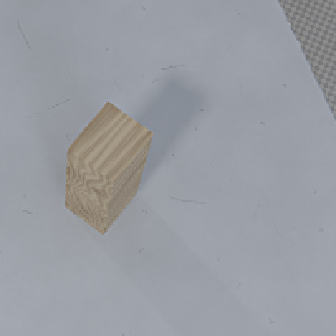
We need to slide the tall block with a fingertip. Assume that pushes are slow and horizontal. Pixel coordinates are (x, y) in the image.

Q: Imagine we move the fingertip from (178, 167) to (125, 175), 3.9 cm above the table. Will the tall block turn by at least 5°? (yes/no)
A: no
